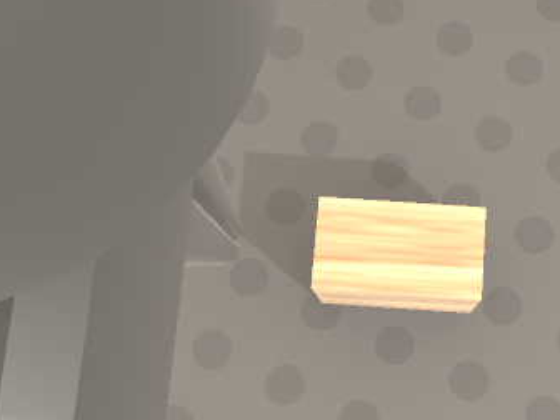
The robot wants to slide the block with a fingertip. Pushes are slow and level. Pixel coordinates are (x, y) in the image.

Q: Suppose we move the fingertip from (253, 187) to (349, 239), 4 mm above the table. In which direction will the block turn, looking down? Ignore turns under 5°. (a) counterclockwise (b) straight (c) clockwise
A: b
